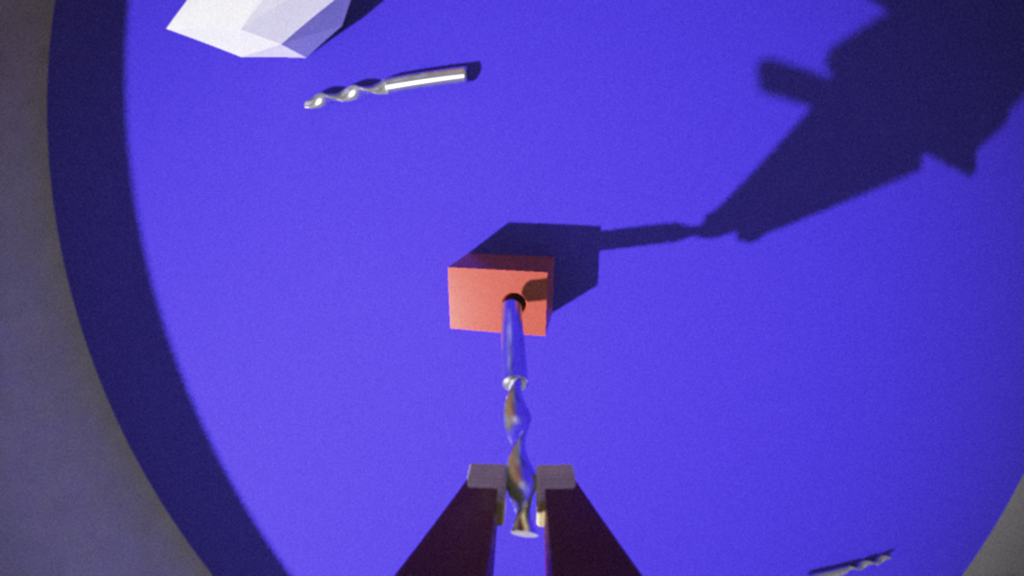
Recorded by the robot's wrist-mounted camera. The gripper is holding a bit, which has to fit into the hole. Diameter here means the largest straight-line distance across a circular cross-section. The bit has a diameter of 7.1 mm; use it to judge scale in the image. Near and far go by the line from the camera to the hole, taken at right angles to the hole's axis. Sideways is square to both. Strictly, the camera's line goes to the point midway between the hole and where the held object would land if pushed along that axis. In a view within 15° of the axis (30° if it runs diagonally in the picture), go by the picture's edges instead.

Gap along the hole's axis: 6.9 mm
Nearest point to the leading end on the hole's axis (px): (510, 310)
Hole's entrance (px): (514, 304)
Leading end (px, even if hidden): (510, 306)
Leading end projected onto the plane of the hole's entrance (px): (514, 300)

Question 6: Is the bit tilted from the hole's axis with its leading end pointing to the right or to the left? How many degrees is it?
Left, 21 degrees
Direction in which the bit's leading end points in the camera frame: [-0.04, -0.59, 0.81]

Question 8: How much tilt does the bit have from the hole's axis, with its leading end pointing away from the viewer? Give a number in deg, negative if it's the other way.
-11

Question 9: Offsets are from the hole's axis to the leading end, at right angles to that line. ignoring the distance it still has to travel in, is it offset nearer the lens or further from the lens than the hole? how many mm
nearer the lens, 1.2 mm

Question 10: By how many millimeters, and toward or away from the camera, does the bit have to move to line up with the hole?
1.2 mm away from the camera.
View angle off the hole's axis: 22 degrees
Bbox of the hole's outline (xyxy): [503, 293, 525, 314]
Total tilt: 24 degrees
